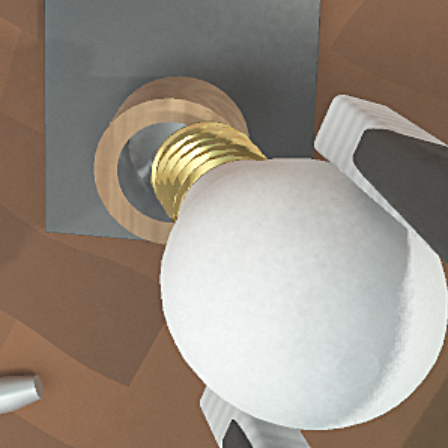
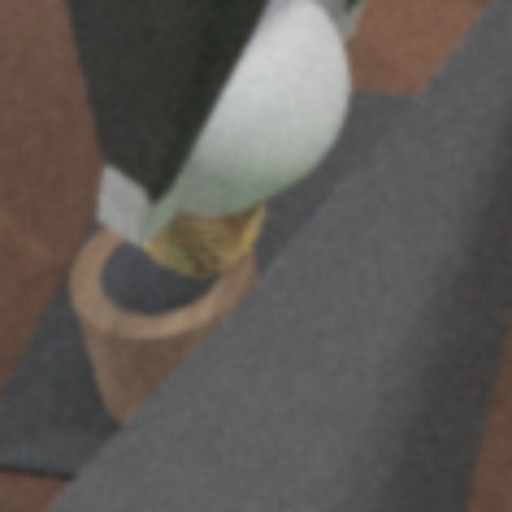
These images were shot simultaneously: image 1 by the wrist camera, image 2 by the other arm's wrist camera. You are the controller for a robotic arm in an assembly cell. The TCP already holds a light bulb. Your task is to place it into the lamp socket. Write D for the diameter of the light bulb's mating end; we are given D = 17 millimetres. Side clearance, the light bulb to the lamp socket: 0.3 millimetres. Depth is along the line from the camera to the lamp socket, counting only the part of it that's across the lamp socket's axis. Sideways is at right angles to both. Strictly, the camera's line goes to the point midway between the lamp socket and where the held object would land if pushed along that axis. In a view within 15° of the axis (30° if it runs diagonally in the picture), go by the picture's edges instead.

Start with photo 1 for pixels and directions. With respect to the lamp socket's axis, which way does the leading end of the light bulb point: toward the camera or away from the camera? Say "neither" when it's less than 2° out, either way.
toward

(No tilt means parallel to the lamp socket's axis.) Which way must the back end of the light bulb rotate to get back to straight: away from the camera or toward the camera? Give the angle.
Toward the camera, 4°

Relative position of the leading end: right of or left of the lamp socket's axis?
right

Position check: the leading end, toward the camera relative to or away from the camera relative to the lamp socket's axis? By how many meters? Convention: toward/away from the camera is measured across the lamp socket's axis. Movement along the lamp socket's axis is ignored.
toward, 0.0038 m

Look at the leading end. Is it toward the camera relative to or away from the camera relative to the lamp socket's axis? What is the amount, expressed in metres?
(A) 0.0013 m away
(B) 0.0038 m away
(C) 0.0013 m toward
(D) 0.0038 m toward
D

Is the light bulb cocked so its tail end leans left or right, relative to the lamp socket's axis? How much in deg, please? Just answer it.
right, 20°

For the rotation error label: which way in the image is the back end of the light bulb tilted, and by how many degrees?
Right, 20°
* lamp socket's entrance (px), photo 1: (170, 172)
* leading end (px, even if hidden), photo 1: (202, 168)
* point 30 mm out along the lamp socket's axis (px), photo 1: (153, 232)
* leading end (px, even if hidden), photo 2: (197, 226)
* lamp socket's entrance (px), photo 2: (162, 269)
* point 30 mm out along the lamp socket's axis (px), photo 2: (121, 118)
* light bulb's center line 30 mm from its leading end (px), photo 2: (221, 110)
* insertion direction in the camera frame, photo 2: [0.00, 0.75, 0.66]
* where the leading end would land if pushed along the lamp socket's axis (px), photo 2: (205, 258)
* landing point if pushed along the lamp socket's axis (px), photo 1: (203, 157)

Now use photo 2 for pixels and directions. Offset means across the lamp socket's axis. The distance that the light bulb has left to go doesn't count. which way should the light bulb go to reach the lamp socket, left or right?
left

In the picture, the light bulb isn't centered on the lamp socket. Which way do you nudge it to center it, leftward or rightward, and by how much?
Leftward, 6.1 mm
